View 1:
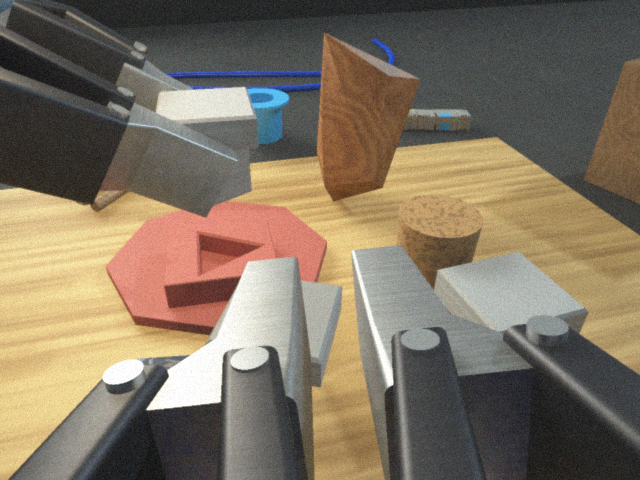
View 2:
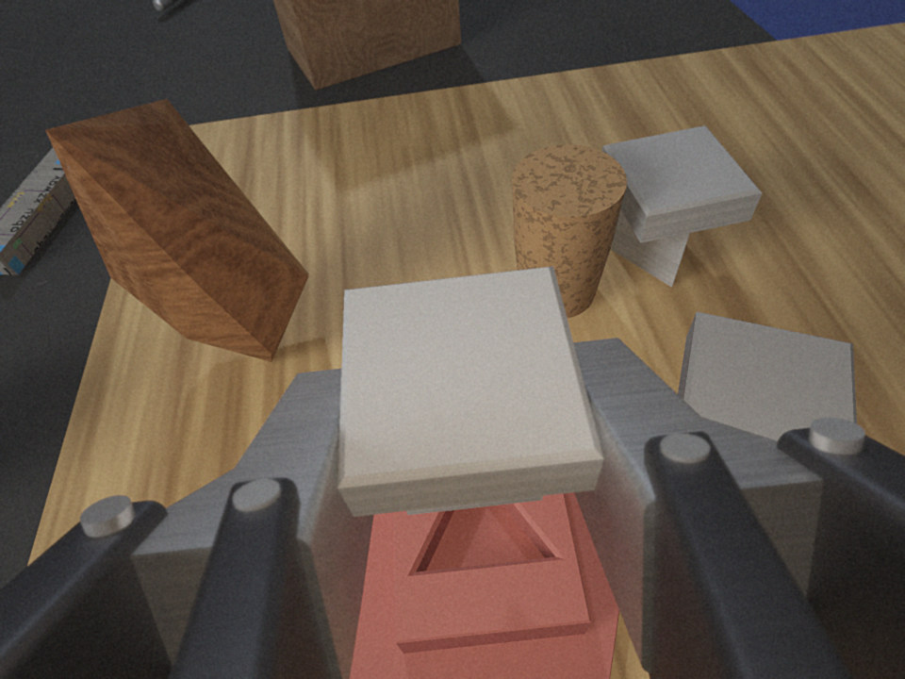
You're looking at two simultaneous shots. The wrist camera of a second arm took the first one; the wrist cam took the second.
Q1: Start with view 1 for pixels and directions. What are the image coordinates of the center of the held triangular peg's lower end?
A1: (215, 194)
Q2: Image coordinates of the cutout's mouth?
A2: (220, 249)
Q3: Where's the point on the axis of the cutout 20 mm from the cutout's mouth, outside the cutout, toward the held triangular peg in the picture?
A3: (215, 207)
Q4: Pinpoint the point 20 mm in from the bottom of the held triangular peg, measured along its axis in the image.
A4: (209, 146)
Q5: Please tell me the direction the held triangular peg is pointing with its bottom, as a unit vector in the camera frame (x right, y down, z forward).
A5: [-0.01, 0.83, 0.56]
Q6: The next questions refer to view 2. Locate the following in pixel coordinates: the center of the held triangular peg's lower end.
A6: (470, 471)
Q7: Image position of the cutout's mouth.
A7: (480, 523)
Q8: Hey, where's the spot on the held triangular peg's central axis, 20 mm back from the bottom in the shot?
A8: (464, 418)
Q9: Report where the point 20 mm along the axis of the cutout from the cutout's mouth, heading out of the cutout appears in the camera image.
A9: (477, 485)
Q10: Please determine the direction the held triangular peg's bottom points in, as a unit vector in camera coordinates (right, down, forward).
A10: [0.07, 0.60, 0.80]
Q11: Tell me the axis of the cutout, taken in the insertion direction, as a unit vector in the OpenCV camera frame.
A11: [0.07, 0.60, 0.80]
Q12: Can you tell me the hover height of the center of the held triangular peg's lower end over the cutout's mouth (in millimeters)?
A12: 25.1
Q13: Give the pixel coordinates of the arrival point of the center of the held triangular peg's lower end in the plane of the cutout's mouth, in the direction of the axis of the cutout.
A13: (476, 520)
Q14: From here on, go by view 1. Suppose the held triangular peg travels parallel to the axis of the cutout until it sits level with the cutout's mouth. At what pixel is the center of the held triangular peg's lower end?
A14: (222, 248)
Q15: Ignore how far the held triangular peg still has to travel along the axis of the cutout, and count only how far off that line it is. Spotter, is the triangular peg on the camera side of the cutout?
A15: No
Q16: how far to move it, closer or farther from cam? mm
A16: closer, 0.9 mm
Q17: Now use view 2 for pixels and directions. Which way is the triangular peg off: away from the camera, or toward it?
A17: away
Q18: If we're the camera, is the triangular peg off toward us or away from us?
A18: away from us
